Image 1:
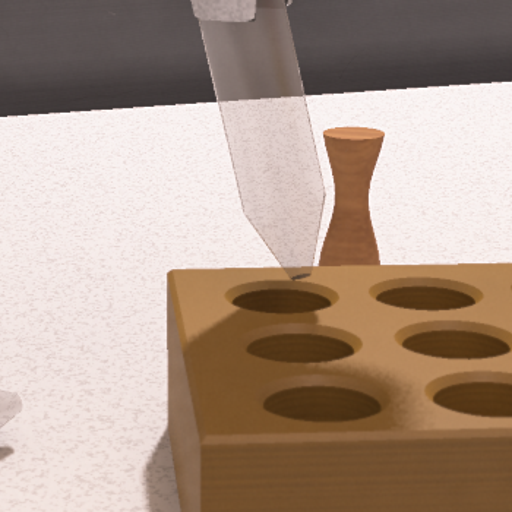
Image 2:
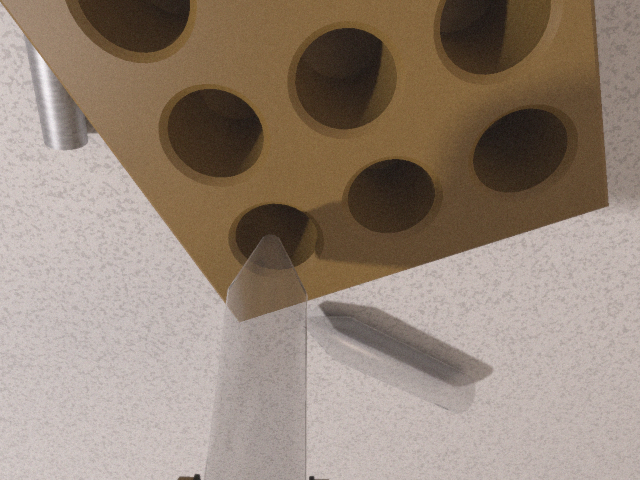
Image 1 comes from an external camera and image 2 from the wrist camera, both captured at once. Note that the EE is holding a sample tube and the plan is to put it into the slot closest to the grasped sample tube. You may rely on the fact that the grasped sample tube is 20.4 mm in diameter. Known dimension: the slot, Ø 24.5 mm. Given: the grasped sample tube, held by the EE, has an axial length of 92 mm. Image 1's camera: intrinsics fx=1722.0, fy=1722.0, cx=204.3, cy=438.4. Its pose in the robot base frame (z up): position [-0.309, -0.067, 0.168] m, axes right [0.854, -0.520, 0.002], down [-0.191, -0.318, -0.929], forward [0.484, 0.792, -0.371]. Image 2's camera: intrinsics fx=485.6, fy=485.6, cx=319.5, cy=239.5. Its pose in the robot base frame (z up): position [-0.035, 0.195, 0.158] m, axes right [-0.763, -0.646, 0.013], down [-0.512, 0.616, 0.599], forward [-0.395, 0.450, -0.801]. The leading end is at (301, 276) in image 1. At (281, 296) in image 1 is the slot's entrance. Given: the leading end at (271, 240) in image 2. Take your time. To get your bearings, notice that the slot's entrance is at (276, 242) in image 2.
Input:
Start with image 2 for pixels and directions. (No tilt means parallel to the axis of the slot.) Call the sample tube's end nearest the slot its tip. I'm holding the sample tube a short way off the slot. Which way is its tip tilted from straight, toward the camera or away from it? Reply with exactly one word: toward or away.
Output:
toward
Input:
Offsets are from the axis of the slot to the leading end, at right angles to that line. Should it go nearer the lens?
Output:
No
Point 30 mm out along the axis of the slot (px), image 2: (269, 315)
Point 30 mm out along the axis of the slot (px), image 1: (284, 175)
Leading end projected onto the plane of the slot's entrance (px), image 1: (300, 296)
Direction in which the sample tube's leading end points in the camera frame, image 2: [-0.01, -0.78, 0.63]
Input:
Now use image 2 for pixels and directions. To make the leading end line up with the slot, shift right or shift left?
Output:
Right
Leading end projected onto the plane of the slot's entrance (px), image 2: (272, 229)
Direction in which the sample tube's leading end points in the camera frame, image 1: [0.23, 0.93, 0.29]
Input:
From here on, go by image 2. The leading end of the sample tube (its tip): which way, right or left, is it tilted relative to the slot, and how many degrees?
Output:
Left, 2°
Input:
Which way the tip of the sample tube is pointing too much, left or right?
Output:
It points too much to the left.
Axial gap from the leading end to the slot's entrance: 5.1 mm
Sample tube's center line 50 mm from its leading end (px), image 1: (255, 73)
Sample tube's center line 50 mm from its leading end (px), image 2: (259, 420)
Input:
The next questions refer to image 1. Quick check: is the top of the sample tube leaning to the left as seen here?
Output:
Yes.
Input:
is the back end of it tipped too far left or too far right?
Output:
left
